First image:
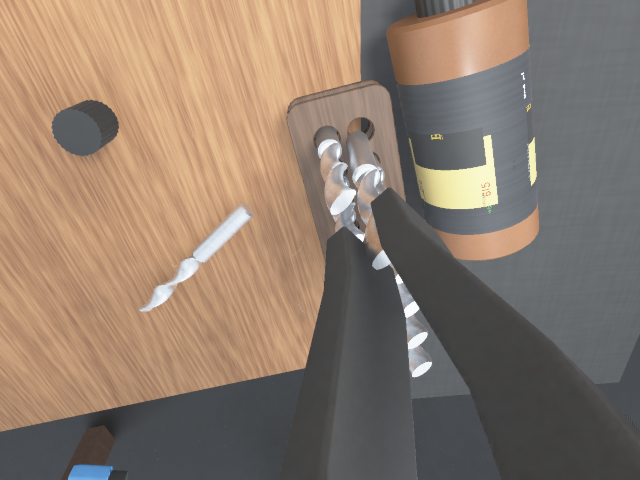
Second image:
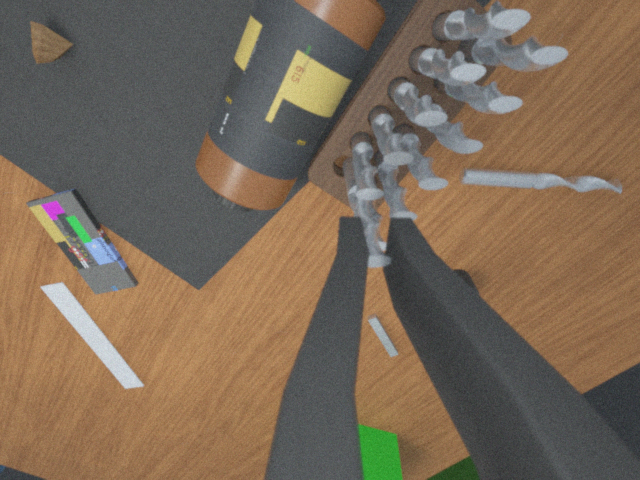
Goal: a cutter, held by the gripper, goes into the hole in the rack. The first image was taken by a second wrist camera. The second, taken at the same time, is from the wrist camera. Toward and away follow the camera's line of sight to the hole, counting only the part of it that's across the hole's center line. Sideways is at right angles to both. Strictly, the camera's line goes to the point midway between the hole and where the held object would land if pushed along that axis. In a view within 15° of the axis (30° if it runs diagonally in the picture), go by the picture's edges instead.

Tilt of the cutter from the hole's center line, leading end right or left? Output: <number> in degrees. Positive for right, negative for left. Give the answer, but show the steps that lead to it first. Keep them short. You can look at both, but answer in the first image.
Leading end at (357,141)
50 mm back along its center line: (367,180)
If it were straight, that would be at (373,175)
The difference has a component of 7.6 px left
At about 2.52 px/mm, that's 7.6 / 2.52 = 3.0 mm
Its rear end leans asin(3.0 / 50) = 3° that way, so its leading end points right
Answer: 3

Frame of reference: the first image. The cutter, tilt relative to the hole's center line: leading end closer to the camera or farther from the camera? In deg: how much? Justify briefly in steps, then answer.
Leading end at (357,141)
50 mm back along its center line: (367,180)
If it were straight, that would be at (373,175)
The difference has a component of 1.8 px farther from the camera
At about 2.3 px/mm, that's 1.8 / 2.3 = 0.8 mm
Its rear end leans asin(0.8 / 50) = 1° that way, so its leading end points closer to the camera
Answer: closer, 1°

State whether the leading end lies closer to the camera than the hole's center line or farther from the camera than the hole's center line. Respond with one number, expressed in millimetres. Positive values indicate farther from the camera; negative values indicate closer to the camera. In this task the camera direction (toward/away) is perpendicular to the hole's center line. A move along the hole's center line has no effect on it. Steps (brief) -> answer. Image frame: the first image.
The first image: leading end at (357,141), hole at (360,131)
The second image: leading end at (351,165), hole at (343,166)
Let g be the gap along the axis, d the offset away from the first image's camera, and s the offset to the right in the first image
s ≈ -4.0 mm
In the first image it looks 3.4 mm out along the axis: 0.29 g + 0.96 d + 0.03 s = 3.4
In the second image it looks -0.6 mm out along the axis: 0.31 g - 0.89 d - 0.34 s = -0.6
Solving: g = 2.3 mm, d = 3.0 mm
Answer: 3.0
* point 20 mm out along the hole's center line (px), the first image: (366,142)
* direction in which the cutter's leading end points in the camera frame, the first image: [-0.01, -0.52, 0.85]
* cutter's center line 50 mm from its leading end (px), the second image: (360,198)
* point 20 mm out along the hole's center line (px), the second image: (343,178)
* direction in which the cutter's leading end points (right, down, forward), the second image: [-0.01, -0.52, 0.85]
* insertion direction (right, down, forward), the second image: [0.06, -0.52, 0.85]
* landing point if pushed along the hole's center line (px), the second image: (351,164)
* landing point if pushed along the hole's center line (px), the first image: (356,140)

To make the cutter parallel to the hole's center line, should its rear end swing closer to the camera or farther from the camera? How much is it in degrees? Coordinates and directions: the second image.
closer, 1°

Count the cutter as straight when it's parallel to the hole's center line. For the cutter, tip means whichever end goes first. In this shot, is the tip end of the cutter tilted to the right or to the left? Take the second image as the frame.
It's tilted to the left.

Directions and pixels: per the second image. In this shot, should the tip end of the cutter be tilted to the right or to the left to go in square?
It should be tilted to the right.
